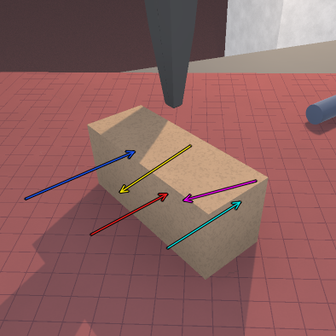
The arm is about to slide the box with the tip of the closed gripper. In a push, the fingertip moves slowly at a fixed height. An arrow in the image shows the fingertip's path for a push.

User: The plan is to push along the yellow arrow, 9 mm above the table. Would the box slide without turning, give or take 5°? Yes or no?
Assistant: No
